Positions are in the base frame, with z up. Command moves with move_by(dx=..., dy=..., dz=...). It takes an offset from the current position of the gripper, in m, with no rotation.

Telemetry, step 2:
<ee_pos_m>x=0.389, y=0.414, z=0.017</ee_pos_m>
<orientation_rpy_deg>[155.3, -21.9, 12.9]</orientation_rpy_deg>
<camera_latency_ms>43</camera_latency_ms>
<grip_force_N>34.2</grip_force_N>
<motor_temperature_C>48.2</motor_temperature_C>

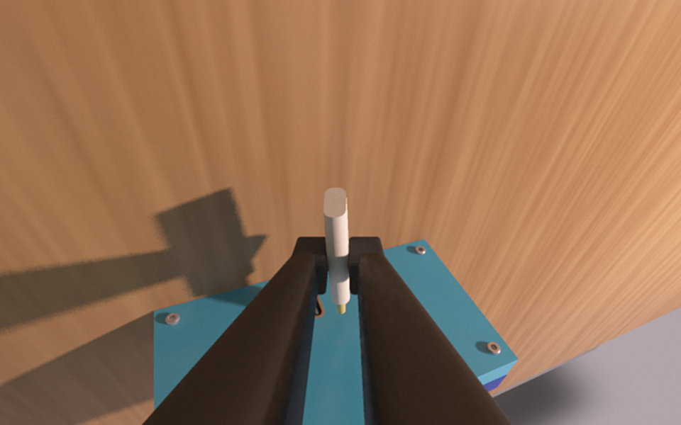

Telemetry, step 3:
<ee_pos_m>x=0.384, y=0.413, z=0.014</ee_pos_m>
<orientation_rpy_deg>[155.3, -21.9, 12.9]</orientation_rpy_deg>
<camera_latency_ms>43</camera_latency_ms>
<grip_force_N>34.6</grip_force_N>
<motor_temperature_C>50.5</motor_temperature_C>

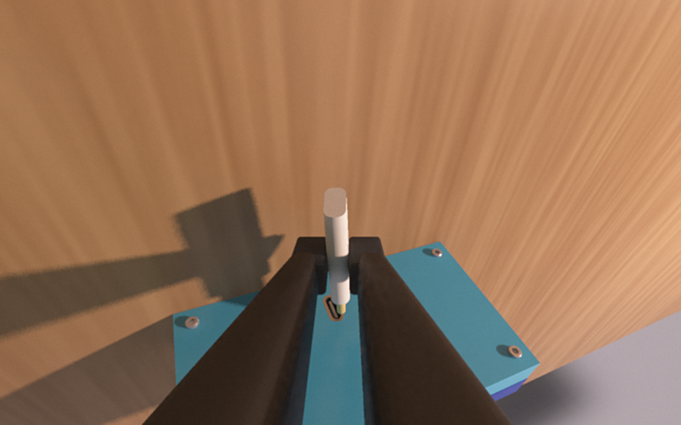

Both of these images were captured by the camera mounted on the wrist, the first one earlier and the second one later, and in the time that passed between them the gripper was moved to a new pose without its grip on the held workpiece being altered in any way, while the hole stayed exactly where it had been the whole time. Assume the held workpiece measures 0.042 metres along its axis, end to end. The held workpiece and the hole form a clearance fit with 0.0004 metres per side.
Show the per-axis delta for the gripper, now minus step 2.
x=-0.005, y=-0.001, z=-0.003
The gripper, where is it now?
x=0.384, y=0.413, z=0.014
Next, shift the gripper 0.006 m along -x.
move_by(dx=-0.006, dy=0.000, dz=0.000)
